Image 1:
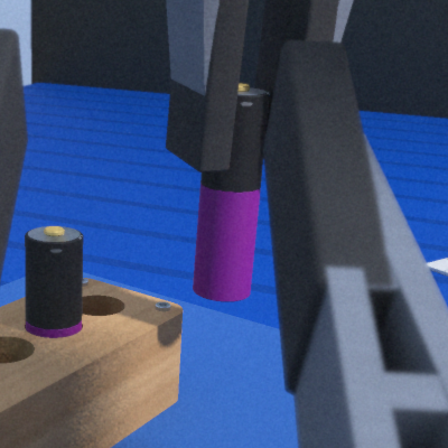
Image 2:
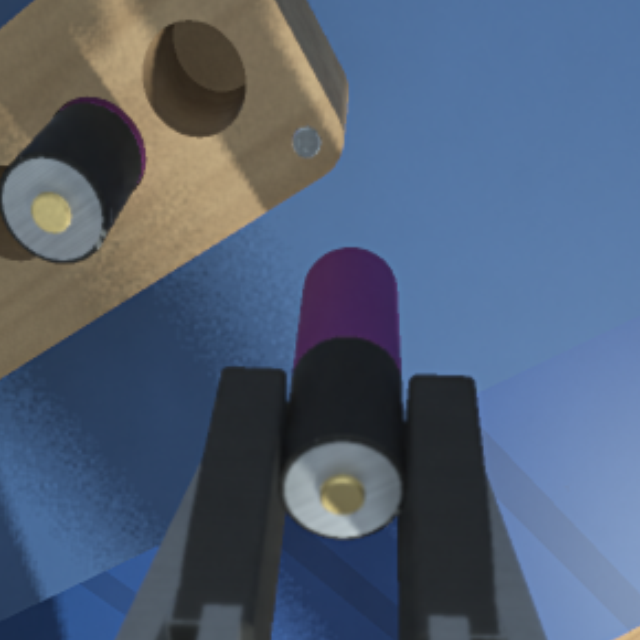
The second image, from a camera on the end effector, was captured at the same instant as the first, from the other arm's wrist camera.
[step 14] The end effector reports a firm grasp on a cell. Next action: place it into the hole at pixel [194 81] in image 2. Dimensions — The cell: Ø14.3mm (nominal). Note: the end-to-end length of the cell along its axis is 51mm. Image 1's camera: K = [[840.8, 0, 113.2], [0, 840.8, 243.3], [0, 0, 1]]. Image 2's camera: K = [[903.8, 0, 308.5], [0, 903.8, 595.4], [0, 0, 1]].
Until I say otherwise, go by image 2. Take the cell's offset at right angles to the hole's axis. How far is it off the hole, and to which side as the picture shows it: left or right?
29 mm to the right

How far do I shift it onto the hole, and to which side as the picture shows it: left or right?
29 mm to the left

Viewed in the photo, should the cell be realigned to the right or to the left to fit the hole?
Left

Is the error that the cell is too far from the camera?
Yes

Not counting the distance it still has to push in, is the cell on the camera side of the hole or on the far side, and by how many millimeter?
On the far side, 18 mm.
